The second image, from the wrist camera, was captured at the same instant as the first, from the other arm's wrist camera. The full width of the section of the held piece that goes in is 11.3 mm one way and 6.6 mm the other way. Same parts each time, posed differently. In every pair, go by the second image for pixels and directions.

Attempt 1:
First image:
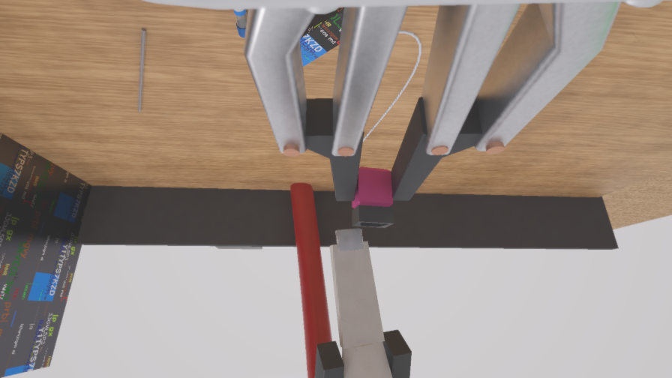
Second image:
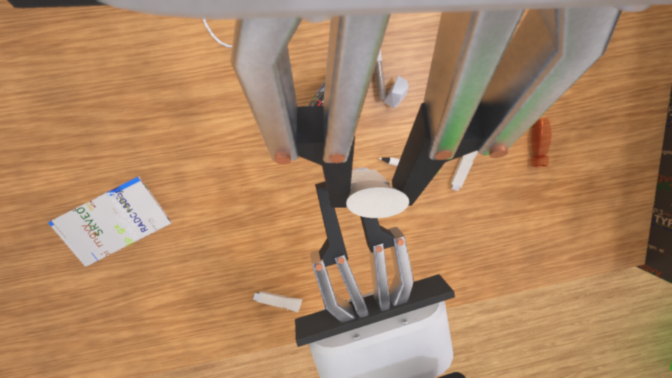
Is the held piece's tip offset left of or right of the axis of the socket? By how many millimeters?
Right, 9.2 mm

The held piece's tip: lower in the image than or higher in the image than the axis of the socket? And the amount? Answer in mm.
Higher, 6.7 mm

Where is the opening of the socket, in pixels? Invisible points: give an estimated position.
x=344, y=184

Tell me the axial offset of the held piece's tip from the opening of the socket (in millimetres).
1.6 mm

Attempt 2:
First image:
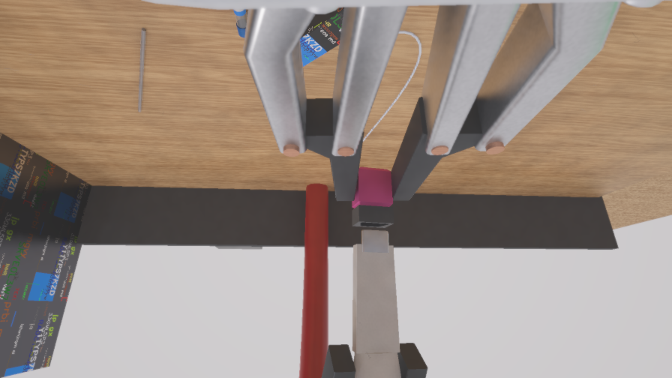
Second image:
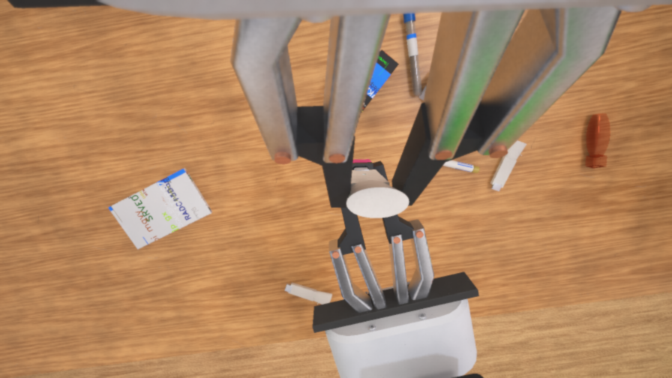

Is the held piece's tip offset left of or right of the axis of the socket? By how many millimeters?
0.0 mm

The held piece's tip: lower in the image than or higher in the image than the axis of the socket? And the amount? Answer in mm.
0.0 mm

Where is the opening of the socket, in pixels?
x=360, y=172

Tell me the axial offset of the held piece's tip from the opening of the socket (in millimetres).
2.8 mm
